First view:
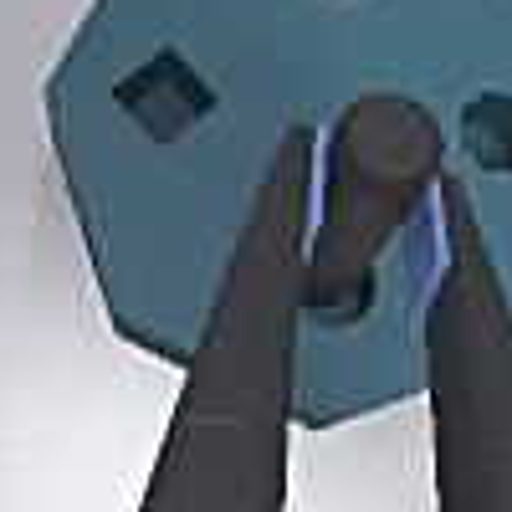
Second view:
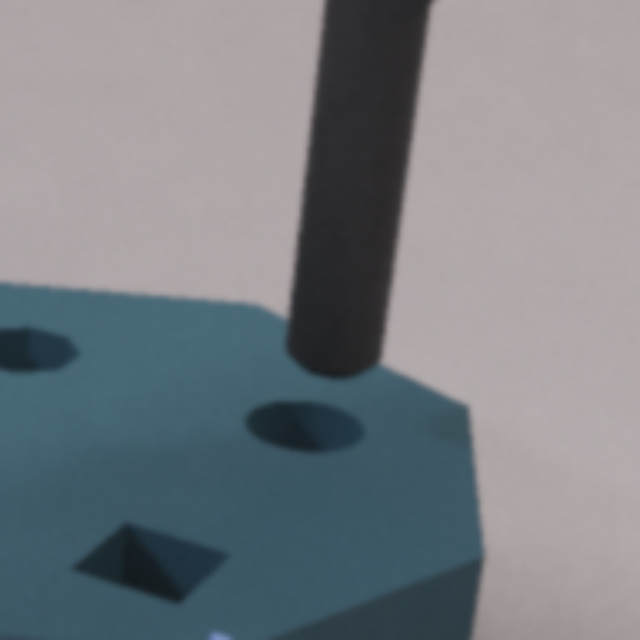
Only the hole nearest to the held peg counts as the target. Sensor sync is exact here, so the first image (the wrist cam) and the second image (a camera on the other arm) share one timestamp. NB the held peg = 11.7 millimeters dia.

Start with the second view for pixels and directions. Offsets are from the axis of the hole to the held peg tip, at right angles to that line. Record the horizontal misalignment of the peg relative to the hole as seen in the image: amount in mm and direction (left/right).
2.4 mm right
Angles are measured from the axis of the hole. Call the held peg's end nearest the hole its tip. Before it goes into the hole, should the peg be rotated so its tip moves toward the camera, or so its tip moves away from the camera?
It should be rotated so its tip moves toward the camera.
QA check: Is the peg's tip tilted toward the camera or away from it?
The tip is tilted 2° away from the camera.
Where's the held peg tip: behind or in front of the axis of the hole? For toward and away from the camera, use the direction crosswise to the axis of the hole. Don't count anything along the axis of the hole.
in front
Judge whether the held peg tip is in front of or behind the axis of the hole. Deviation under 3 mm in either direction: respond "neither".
in front
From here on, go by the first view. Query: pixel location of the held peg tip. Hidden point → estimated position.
(315, 273)
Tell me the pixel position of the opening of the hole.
(332, 283)
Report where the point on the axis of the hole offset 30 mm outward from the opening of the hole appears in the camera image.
(368, 244)
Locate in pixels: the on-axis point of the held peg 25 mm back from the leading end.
(337, 236)
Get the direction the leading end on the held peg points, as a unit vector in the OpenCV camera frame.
[-0.15, 0.34, 0.93]
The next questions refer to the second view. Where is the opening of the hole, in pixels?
(304, 425)
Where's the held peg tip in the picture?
(331, 363)
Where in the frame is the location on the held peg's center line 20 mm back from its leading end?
(351, 211)
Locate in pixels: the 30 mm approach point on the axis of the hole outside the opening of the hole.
(329, 199)
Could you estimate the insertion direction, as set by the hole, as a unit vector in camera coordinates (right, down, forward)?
[-0.01, 0.89, 0.45]
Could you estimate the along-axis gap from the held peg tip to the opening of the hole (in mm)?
10.5 mm
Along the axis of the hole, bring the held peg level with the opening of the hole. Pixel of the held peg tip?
(322, 440)
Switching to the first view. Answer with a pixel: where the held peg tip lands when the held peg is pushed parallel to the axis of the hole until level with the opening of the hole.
(305, 285)
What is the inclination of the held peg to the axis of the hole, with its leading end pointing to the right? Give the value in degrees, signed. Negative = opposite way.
+2
